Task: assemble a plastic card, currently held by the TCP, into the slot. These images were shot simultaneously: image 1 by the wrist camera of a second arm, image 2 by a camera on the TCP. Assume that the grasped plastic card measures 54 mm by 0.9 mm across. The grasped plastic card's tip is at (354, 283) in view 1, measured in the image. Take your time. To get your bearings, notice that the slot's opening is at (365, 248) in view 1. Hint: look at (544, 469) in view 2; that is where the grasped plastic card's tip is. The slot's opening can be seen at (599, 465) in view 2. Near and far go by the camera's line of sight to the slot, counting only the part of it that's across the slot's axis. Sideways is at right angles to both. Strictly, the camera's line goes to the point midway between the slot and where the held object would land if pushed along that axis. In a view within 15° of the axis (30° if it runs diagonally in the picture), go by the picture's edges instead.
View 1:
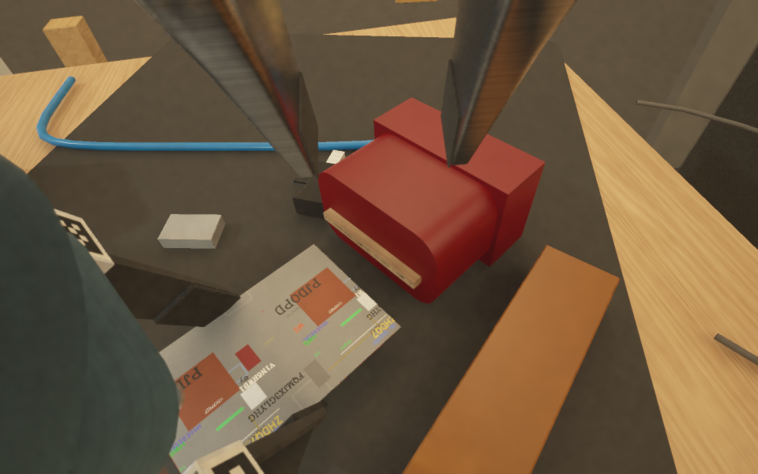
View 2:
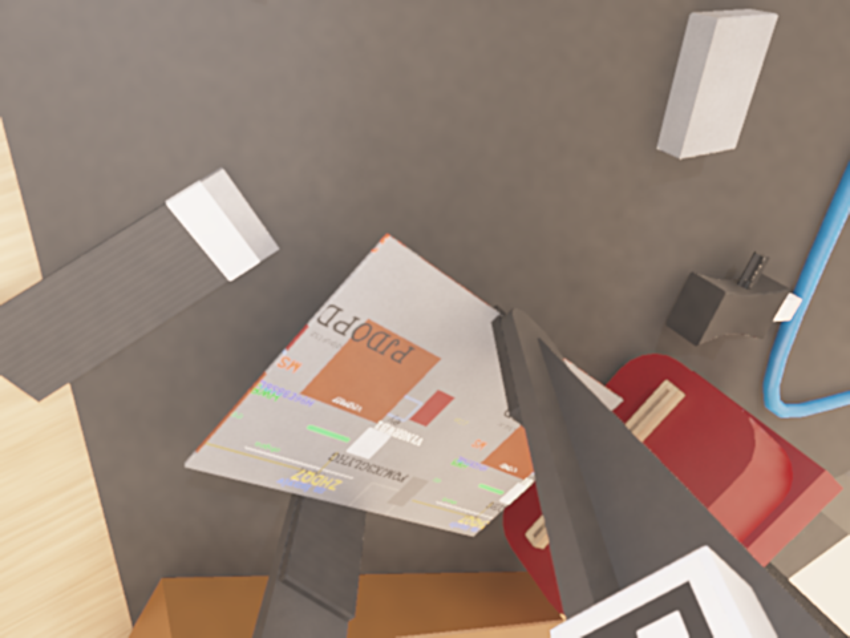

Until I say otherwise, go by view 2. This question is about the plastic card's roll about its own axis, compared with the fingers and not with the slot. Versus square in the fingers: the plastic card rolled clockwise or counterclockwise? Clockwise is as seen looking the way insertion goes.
Counterclockwise
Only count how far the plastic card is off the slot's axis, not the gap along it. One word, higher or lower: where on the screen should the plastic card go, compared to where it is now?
higher
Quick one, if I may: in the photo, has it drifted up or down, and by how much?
Down, 6.9 mm
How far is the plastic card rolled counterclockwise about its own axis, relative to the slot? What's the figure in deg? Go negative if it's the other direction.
-6
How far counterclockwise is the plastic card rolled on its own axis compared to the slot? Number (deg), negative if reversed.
-6
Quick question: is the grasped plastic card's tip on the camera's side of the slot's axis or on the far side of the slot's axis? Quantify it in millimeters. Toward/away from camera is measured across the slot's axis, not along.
6.0 mm to the far side
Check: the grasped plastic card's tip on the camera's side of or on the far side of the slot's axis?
Far side
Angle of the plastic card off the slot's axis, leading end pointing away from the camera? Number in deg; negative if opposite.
0
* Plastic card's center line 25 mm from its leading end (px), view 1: (307, 320)
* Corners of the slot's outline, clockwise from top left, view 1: (327, 217), (409, 281), (409, 283), (327, 219)
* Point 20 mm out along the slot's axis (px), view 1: (330, 275)
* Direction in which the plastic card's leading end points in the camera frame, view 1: [0.72, -0.54, 0.44]
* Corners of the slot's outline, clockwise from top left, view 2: (663, 391), (667, 394), (537, 535), (534, 532)
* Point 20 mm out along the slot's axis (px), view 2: (562, 447)
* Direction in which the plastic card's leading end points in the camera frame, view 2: [0.64, 0.38, 0.67]
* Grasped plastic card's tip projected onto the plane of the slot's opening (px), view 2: (571, 480)
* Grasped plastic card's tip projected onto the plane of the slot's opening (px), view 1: (379, 263)
